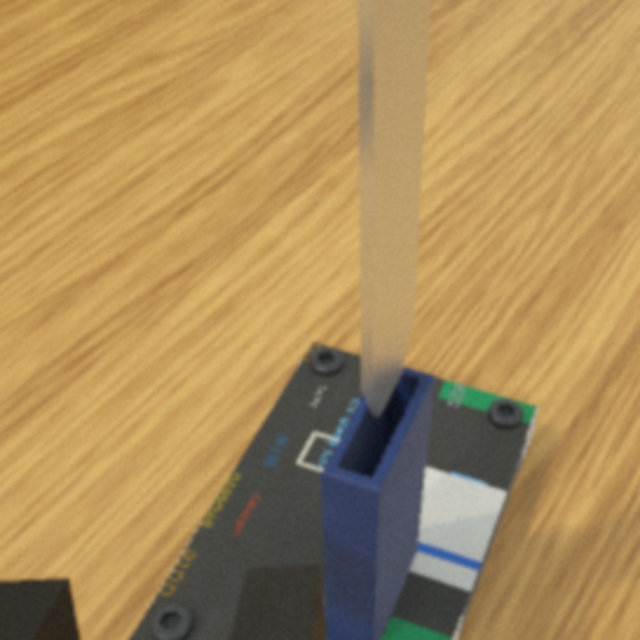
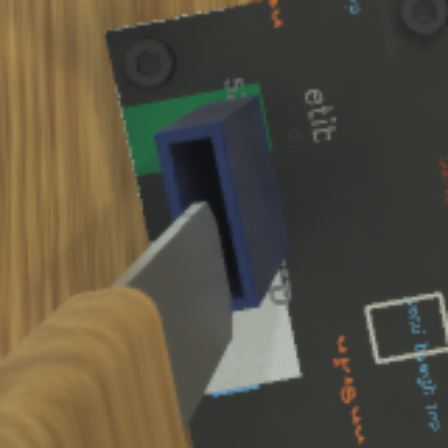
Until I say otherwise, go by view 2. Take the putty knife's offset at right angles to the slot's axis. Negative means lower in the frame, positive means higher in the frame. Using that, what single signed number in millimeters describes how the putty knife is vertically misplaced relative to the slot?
-4.4 mm

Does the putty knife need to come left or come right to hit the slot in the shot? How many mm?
Left, 1.6 mm
